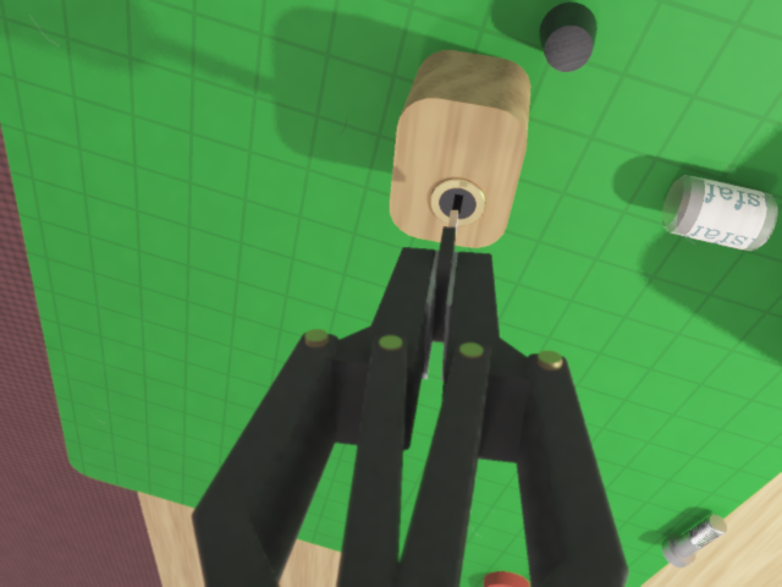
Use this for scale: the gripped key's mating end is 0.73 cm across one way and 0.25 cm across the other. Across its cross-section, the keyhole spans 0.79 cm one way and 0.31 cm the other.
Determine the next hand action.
Tilt the gripped key's tail end 12° away from the camera, pivoting on its leading end. Turn it 6° clockwise, as seen from its tail end. Shift the gripped key 4 mm away from the camera. Then slide it straight in.
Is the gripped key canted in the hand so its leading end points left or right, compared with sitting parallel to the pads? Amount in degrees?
0°
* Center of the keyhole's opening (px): (457, 203)
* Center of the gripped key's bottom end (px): (454, 217)
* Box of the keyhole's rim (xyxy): [451, 193, 463, 213]
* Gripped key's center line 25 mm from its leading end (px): (449, 250)
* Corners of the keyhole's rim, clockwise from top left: (454, 193), (463, 195), (460, 213), (451, 212)
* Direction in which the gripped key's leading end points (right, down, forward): [0.14, -0.49, 0.86]
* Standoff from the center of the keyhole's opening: 13 mm
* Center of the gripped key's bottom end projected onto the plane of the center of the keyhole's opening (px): (458, 194)
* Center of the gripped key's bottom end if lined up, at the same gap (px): (452, 226)
